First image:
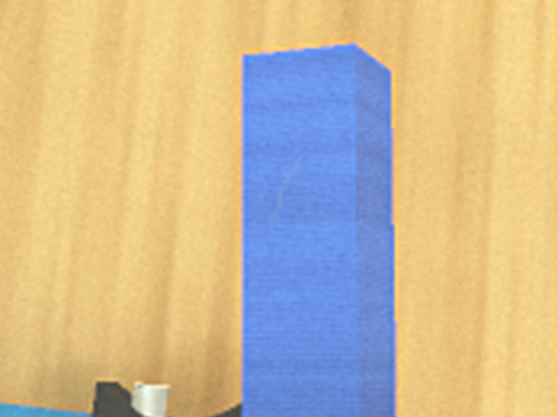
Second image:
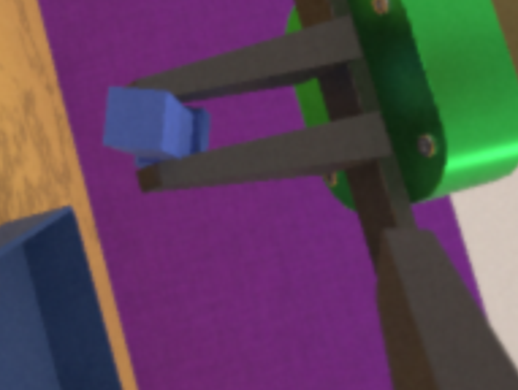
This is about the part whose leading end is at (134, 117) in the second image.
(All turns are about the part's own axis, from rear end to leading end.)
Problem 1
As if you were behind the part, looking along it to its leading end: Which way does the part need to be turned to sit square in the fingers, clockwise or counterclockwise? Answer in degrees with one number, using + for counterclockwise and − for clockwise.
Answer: -20
